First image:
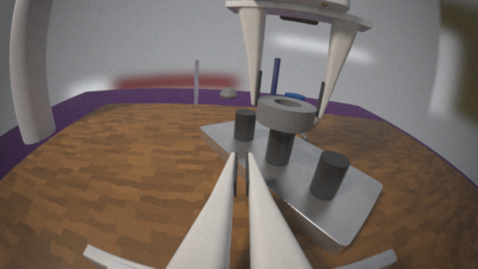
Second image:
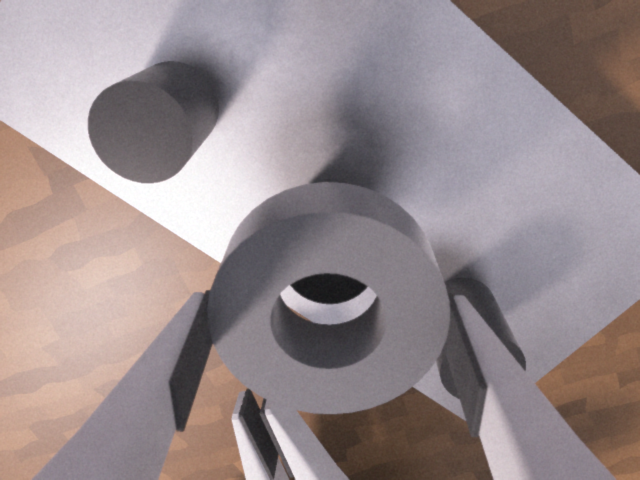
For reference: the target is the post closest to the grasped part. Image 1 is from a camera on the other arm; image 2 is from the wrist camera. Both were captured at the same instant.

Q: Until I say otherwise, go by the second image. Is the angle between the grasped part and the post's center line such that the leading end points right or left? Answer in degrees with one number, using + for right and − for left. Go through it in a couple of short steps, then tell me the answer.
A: Leading end at x=328, y=282
10 mm back along its center line: x=328, y=305
If it were straight, that would be at x=328, y=305
The difference has a component of 0.0 px left
At about 4.52 px/mm, that's 0.0 / 4.52 = 0.0 mm
Its back end leans asin(0.0 / 10) = 0° that way
Answer: 0
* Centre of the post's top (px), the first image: x=283, y=130
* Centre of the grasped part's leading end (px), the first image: x=284, y=121
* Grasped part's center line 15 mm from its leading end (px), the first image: x=287, y=104
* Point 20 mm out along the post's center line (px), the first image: x=287, y=108
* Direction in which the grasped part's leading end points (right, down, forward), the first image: [-0.09, 0.91, 0.42]
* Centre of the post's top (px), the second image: x=329, y=264
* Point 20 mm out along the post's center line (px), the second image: x=328, y=309
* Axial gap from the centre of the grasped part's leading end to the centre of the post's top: 8.4 mm
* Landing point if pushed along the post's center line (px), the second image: x=328, y=265
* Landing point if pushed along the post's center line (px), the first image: x=282, y=130
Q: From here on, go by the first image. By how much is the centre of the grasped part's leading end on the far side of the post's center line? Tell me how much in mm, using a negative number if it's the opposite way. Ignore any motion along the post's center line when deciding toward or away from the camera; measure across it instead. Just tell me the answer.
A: -0.1
